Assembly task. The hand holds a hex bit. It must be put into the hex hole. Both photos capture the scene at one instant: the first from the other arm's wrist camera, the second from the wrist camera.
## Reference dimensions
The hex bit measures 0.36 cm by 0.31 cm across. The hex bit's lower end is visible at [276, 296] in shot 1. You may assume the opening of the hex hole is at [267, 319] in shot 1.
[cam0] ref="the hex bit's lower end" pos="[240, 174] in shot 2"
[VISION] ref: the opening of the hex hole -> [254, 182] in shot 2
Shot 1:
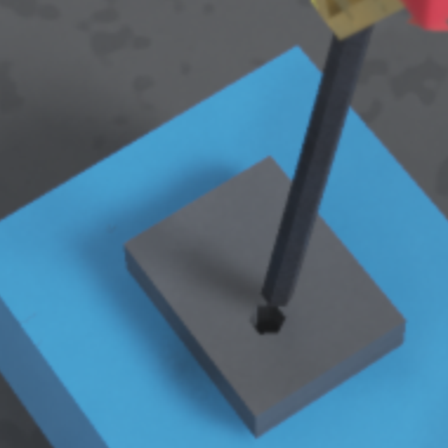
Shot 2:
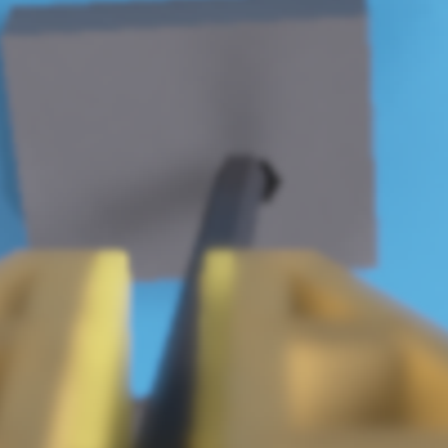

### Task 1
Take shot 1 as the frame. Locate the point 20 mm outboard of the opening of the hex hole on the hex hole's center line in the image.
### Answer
[267, 232]

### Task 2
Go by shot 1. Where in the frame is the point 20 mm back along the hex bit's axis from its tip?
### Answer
[309, 183]

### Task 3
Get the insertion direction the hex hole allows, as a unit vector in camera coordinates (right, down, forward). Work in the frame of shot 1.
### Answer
[0.02, 0.49, 0.87]

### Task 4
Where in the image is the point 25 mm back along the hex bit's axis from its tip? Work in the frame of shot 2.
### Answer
[217, 267]

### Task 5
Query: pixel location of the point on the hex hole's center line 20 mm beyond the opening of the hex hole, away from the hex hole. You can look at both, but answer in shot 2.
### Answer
[252, 317]

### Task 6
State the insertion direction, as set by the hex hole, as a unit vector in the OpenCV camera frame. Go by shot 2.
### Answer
[0.00, -0.48, 0.88]

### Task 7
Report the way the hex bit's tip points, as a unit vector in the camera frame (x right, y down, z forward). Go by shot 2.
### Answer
[0.04, -0.27, 0.96]

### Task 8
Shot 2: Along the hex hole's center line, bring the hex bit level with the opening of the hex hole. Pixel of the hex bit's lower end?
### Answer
[241, 160]

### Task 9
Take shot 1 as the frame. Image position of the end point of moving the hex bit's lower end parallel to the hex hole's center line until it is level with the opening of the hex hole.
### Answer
[276, 305]

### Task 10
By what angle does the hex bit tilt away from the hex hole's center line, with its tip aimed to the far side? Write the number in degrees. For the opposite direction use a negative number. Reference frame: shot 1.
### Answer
-9

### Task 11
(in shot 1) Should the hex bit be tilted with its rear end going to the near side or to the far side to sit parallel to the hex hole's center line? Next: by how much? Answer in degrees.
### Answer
9 degrees to the near side

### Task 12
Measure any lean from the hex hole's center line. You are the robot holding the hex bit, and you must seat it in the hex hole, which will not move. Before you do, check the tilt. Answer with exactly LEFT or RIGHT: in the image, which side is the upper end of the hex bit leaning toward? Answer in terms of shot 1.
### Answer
RIGHT

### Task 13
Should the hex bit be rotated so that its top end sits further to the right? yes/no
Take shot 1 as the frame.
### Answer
no

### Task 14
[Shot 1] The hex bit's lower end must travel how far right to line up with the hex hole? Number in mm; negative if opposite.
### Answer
-1.0

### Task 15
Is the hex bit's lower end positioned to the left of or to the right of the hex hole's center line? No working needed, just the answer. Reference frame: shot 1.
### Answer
Right

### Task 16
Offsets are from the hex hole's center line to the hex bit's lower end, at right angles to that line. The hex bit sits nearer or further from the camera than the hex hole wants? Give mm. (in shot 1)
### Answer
Further, 1.7 mm.

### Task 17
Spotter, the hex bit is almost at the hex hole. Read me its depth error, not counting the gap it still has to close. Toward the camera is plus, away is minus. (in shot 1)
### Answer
-1.7 mm

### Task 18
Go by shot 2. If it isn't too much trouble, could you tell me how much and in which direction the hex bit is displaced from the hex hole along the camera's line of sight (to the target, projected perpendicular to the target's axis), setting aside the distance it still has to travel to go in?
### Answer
1.7 mm toward the camera

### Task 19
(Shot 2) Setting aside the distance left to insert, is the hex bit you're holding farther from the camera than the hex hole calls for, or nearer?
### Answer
Nearer
